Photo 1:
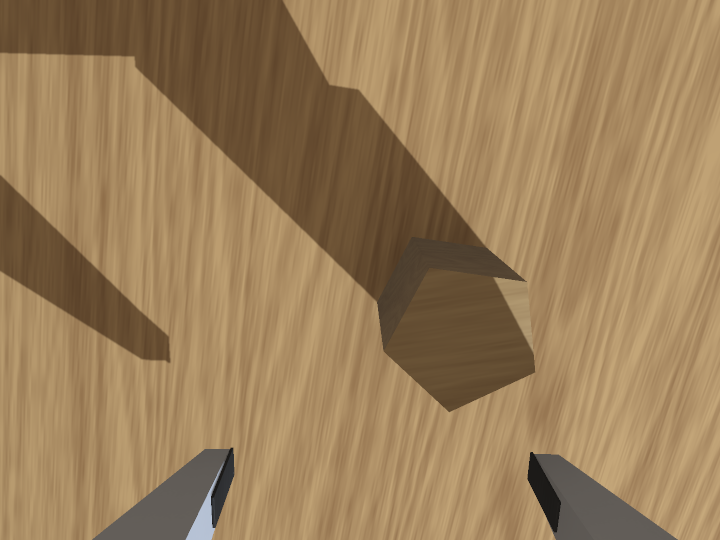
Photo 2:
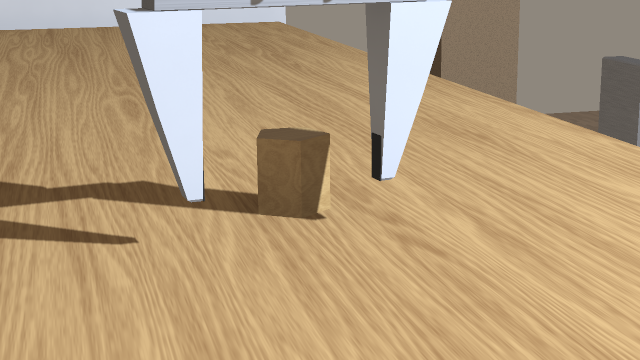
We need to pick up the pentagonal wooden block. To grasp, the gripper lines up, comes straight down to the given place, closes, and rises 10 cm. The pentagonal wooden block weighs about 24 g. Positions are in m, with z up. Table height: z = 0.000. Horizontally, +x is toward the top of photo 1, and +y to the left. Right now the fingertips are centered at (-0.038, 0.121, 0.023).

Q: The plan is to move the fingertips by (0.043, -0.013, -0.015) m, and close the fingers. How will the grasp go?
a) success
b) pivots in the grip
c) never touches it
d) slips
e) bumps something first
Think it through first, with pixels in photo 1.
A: Open fingertips: (281, 308) and (567, 314)
Their height above the table: 0.008 m
Way in: clear.
The fingers overlap it by 0.032 m from their tips.
Width at the pads: 0.037 m
Once gripped, the pads press on it head-on.
Weight: about 24 g
Center of mass: (450, 312), 0.004 m horizontally from the middle of where it's gripped
The pads can hold that.
Answer: a

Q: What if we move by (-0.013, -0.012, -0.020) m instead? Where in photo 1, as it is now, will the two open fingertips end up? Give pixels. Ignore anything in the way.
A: (284, 459) and (542, 463)

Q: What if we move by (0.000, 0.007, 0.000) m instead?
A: (210, 461) and (504, 465)

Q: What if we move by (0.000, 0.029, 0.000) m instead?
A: (134, 461) and (430, 466)
